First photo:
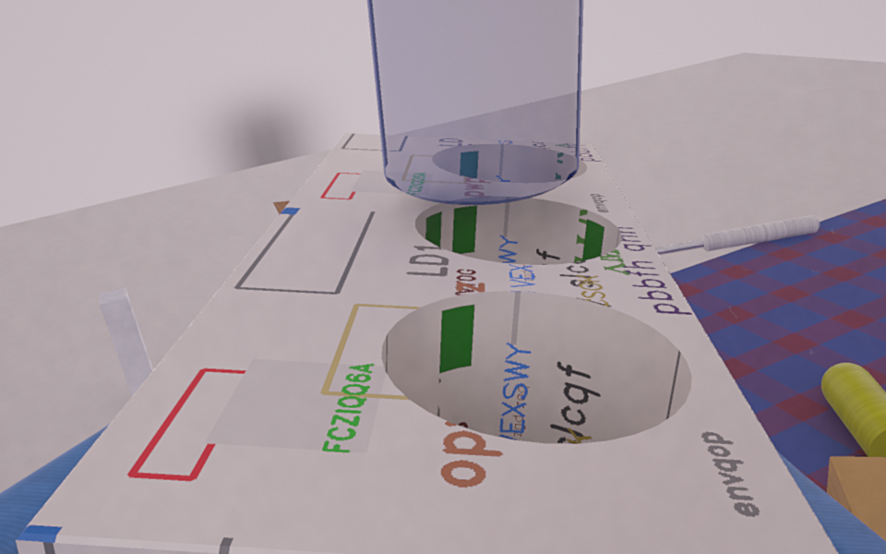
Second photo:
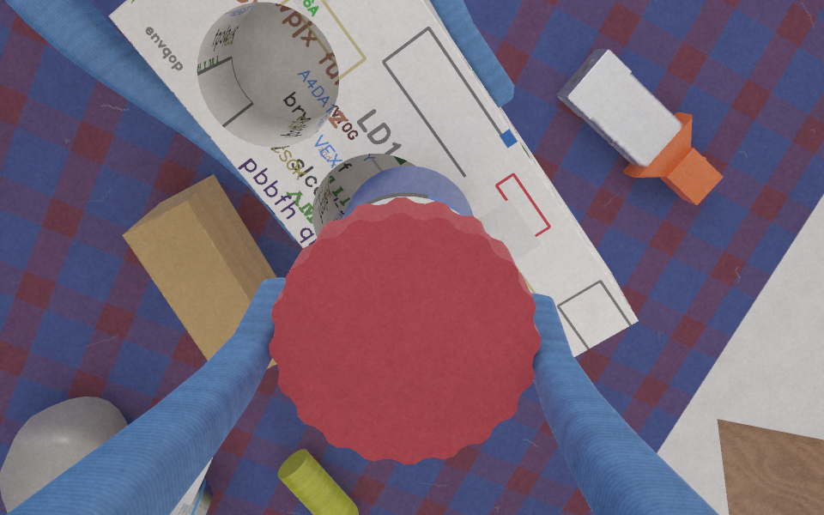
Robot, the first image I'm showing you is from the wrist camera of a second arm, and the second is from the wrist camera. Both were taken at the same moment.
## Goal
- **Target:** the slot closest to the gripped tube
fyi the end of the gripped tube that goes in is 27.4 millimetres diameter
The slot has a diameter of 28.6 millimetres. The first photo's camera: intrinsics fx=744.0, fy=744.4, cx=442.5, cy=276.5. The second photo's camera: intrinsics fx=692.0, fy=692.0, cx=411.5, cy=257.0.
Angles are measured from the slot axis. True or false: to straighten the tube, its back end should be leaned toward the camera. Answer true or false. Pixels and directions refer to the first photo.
false

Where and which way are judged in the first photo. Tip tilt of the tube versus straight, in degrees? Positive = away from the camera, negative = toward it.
+5°

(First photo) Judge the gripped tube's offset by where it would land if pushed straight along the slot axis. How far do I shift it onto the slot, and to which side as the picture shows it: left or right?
5.6 mm to the right

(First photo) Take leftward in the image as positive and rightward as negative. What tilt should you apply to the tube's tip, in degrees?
5°

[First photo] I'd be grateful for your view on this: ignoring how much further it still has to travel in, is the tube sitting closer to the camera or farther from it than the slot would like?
farther
